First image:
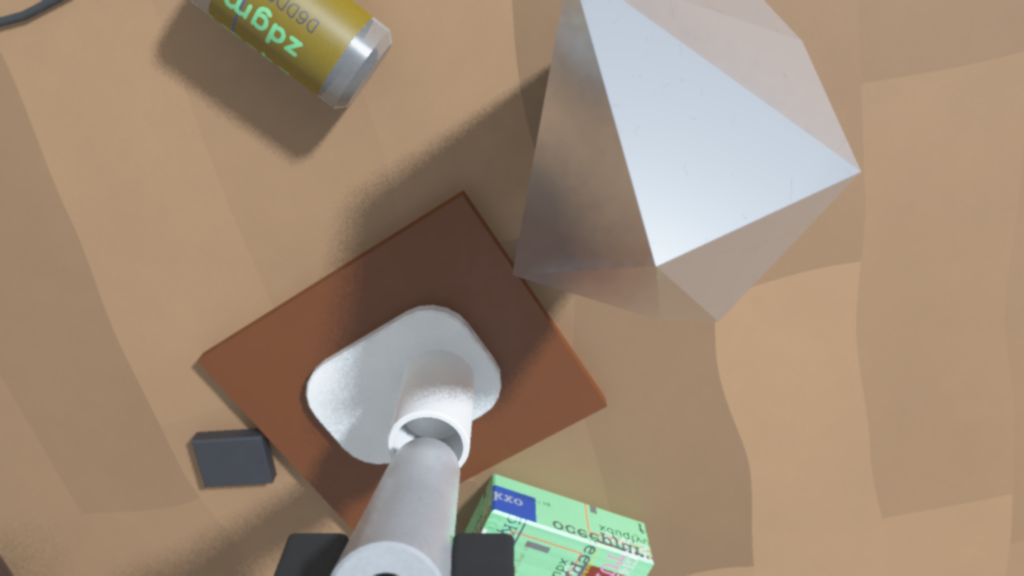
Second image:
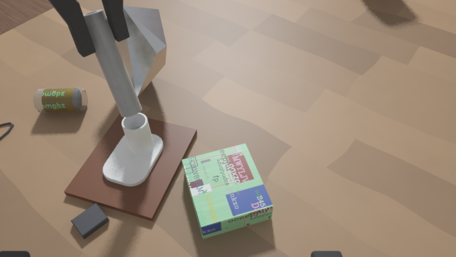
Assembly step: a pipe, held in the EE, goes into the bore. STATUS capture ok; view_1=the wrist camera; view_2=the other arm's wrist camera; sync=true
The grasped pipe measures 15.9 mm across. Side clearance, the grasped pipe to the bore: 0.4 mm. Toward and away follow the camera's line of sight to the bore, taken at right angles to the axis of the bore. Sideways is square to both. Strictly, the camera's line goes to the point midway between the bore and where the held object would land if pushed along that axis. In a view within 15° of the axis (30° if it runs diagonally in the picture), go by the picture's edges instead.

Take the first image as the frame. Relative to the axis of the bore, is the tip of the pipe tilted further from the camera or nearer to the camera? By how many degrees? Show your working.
If it were straight, the pipe would be seen about 38° from end-on
It's seen about 13° from end-on
Its back end leans 38 - 13 = 25° nearer to the camera, so its tip points further from the camera
Answer: 25° further

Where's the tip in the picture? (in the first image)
(424, 472)

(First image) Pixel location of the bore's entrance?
(428, 446)

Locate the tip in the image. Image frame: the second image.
(131, 112)

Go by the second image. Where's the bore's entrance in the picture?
(134, 121)

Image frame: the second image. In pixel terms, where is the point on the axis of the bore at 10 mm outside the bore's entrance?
(131, 112)

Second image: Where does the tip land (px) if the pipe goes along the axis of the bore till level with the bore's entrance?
(134, 121)

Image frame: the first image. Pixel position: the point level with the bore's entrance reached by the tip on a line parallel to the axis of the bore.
(428, 446)
